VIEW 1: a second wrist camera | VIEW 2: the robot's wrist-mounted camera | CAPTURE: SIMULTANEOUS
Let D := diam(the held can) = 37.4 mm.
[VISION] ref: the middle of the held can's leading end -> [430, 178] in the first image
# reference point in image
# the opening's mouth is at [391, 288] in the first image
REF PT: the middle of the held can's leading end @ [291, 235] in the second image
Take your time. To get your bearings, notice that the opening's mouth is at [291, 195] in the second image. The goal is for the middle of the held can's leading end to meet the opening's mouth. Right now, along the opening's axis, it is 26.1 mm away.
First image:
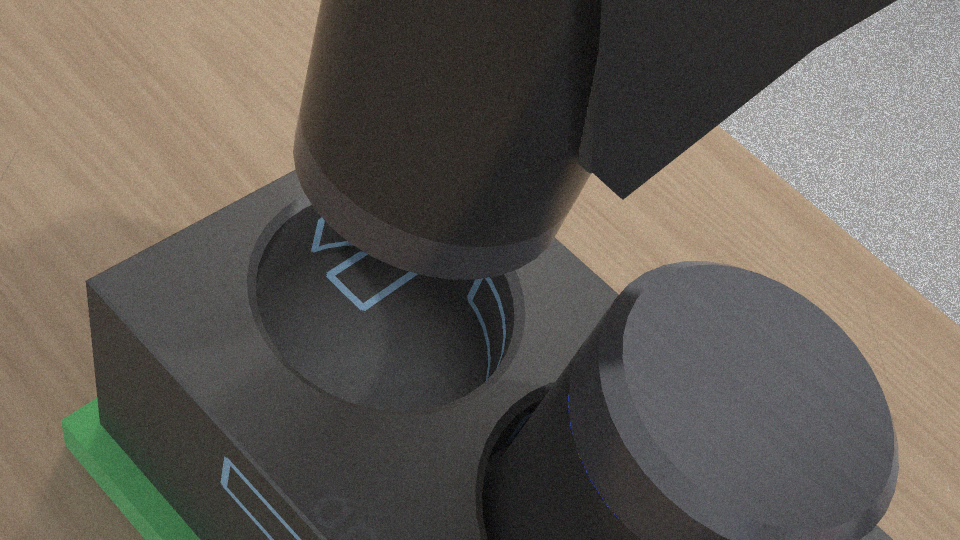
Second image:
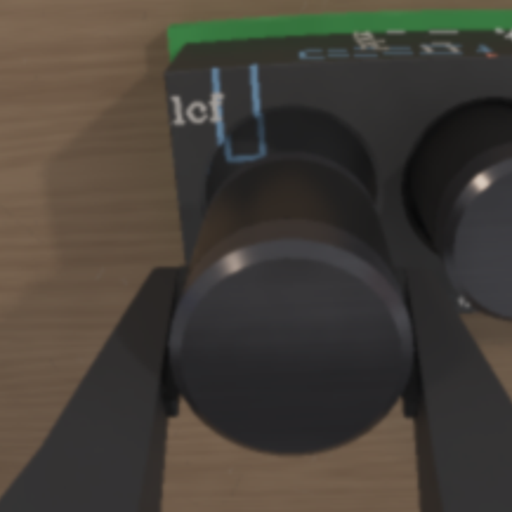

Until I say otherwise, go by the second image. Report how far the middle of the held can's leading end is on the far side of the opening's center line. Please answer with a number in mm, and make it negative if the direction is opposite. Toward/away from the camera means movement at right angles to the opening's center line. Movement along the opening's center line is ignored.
0.0

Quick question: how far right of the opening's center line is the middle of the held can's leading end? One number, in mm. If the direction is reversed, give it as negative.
-0.2

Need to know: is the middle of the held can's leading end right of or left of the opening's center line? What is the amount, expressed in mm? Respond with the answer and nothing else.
left, 0.2 mm

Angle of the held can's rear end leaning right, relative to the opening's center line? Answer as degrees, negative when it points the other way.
-1

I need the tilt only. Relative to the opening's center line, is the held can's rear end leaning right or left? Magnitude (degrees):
left, 1°

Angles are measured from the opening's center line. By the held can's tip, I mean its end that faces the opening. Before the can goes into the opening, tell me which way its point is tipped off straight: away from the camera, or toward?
Away
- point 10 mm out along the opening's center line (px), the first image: [405, 250]
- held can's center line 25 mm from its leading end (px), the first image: [485, 30]
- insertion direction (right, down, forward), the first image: [-0.28, 0.58, 0.76]
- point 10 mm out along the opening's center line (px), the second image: [292, 209]
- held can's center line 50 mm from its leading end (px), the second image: [291, 341]
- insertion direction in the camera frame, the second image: [-0.02, -0.45, 0.89]
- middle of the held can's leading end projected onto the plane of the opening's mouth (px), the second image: [290, 195]
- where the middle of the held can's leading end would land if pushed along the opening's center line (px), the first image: [390, 287]

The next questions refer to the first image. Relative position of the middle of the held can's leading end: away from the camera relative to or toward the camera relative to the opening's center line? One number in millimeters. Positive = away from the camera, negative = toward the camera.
0.1

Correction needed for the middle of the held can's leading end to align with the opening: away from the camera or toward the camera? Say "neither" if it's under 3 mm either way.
neither
